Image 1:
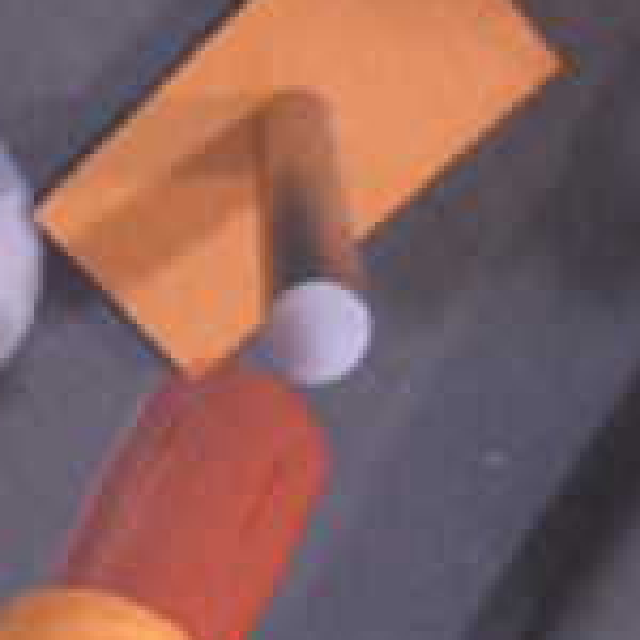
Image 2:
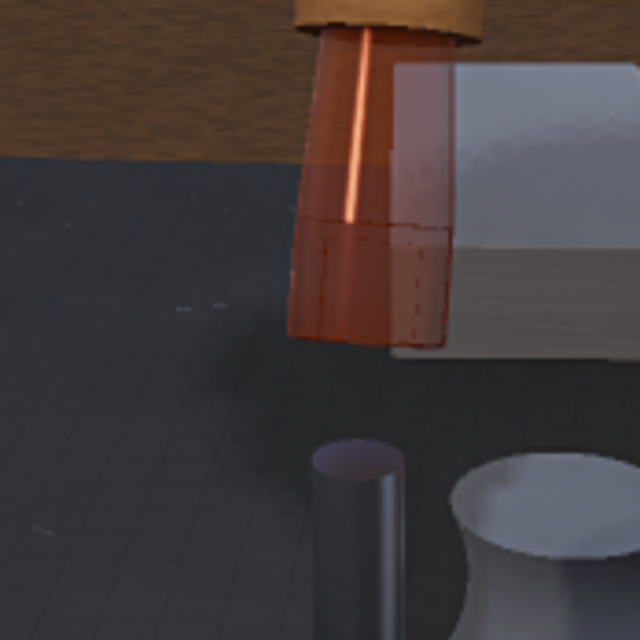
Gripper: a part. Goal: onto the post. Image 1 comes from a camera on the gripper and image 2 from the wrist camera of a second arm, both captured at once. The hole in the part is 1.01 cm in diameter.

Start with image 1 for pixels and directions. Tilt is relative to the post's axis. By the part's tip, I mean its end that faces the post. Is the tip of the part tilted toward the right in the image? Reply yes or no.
yes
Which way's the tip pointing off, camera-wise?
Toward the camera.
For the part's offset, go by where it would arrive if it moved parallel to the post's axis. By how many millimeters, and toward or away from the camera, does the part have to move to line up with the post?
5.6 mm toward the camera.
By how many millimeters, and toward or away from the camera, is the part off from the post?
5.6 mm away from the camera.
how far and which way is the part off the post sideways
7.9 mm left
